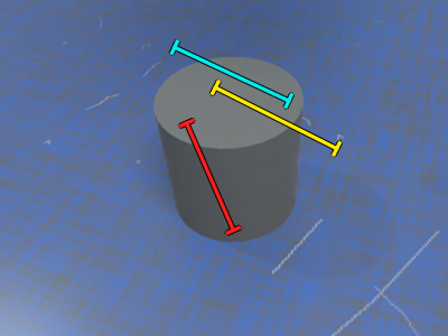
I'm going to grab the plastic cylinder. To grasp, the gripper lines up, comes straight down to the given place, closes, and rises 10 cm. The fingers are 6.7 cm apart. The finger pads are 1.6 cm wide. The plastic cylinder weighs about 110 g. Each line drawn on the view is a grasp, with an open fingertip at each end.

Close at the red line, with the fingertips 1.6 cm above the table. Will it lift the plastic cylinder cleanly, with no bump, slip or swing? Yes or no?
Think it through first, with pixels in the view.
Open fingertips: (186, 123) and (233, 230)
Way in: clear.
The fingers overlap it by 3.6 cm from their tips.
Width at the pads: 5.3 cm
Once gripped, the pads press on it about 10° from head-on.
Weight: about 110 g
Center of mass: (232, 149), 1.1 cm horizontally from the middle of where it's gripped
The pads can hold that.
Answer: Yes
